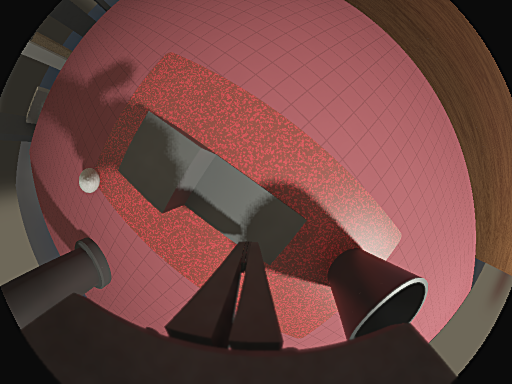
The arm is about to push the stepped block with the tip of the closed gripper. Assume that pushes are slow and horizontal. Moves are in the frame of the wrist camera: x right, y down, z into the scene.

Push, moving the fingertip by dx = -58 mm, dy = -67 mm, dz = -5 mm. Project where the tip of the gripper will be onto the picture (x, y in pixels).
(180, 165)

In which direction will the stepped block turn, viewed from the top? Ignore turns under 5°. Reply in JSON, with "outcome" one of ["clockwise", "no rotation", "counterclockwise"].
{"outcome": "no rotation"}

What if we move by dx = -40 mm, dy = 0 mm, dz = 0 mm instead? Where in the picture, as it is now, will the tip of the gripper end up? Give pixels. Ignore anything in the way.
(202, 243)
